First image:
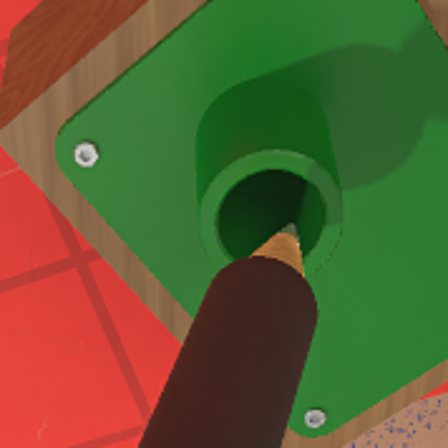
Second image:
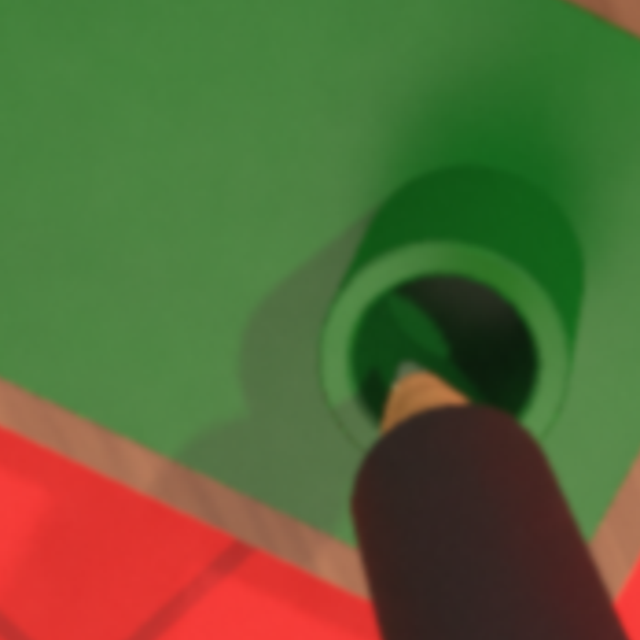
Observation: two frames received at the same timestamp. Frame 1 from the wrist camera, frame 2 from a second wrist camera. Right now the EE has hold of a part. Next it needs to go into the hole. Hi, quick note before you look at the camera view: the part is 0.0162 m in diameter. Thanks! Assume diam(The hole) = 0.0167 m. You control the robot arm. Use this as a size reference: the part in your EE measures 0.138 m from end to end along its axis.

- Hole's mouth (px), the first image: (271,223)
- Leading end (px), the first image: (290,229)
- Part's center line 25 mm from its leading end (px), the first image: (265,298)
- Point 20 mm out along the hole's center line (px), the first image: (279,291)
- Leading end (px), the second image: (408,370)
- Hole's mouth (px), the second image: (443,365)
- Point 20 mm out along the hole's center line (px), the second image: (417,449)
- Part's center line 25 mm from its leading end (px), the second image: (445,478)
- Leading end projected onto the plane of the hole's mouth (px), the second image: (408,369)
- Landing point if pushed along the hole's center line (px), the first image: (290,228)
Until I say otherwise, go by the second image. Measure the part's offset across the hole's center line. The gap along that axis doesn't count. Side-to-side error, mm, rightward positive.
-2.8 mm
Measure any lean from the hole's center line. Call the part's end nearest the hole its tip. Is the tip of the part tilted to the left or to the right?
The tip is tilted to the left.
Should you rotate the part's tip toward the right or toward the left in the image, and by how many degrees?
Toward the right, 13°
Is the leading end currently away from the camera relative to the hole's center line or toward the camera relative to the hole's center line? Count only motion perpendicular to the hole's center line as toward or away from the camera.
Away
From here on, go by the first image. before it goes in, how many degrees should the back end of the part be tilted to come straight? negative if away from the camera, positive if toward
-8°
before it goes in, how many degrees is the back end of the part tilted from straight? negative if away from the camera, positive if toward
+8°
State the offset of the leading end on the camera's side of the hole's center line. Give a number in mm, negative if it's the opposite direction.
-1.4
